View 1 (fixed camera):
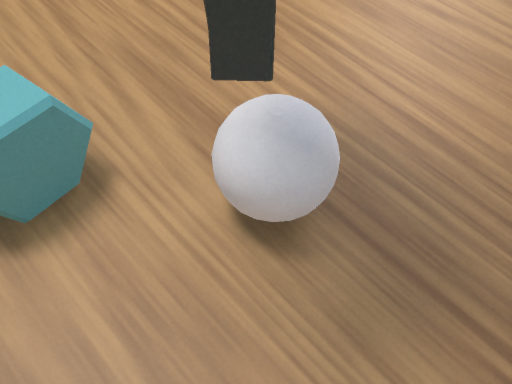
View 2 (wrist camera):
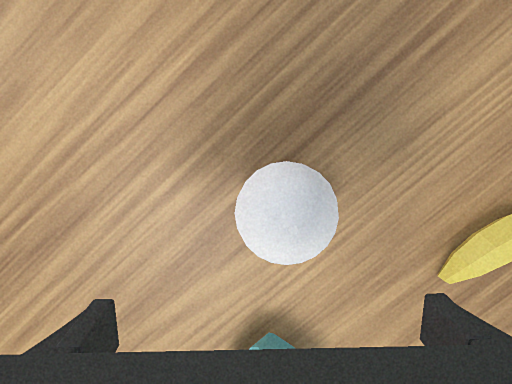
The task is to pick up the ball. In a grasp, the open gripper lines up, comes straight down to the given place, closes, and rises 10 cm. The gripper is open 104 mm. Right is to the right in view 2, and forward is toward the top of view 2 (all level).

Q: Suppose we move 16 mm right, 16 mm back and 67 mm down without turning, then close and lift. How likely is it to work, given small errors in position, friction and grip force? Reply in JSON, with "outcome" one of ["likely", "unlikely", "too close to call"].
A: {"outcome": "unlikely"}

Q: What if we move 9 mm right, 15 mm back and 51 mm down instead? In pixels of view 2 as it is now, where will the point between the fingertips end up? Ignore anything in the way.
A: [281, 286]

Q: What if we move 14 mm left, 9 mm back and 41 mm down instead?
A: [233, 284]
